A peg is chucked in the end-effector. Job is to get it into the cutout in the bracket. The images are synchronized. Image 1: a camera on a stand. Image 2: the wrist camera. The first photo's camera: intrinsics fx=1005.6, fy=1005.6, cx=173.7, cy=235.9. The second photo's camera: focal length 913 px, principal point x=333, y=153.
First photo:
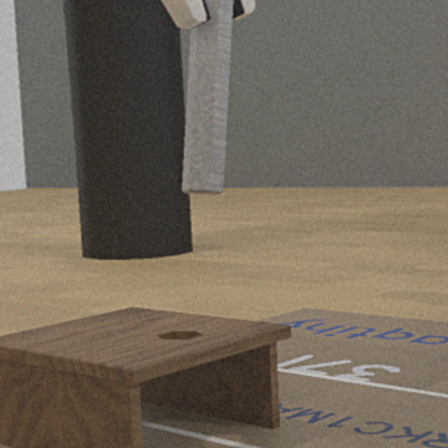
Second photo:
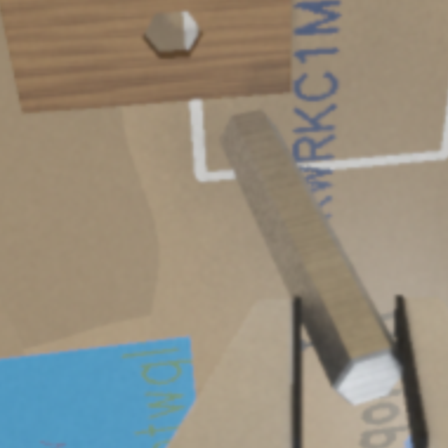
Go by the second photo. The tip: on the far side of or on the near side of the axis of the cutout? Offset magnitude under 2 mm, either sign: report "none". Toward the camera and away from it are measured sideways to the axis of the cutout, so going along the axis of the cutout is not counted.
none
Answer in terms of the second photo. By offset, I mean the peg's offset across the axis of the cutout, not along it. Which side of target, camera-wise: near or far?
Far.
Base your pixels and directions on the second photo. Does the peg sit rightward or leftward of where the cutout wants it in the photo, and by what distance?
Rightward, 11.4 mm
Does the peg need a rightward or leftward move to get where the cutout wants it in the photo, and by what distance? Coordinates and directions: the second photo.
Leftward, 11.4 mm
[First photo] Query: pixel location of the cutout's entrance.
x=179, y=335
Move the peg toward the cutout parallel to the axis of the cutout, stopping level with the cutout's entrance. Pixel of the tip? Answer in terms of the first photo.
x=208, y=327
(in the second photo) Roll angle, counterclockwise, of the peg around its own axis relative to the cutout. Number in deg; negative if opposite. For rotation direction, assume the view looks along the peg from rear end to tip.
2
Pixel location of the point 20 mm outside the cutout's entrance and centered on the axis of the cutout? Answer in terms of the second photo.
x=178, y=89
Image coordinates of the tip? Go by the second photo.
x=247, y=132
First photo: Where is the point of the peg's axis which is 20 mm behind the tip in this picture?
x=206, y=117
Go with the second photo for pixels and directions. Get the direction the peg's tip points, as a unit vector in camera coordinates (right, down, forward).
[-0.35, -0.57, 0.74]
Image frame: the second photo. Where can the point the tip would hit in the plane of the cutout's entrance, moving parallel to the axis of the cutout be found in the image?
x=227, y=31
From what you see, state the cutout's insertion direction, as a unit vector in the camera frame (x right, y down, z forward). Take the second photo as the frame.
[-0.19, -0.61, 0.77]
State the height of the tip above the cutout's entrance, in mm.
35.5
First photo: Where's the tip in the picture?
x=202, y=193
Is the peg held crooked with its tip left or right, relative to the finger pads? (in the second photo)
Left
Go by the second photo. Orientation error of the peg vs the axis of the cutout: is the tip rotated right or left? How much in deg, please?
10 degrees left
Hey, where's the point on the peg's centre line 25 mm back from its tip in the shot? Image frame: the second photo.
x=291, y=219
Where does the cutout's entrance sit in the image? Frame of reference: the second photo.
x=172, y=35
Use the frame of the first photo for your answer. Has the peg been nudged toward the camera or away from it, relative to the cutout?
Away from it
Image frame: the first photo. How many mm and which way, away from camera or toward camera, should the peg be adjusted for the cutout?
8.4 mm toward the camera.
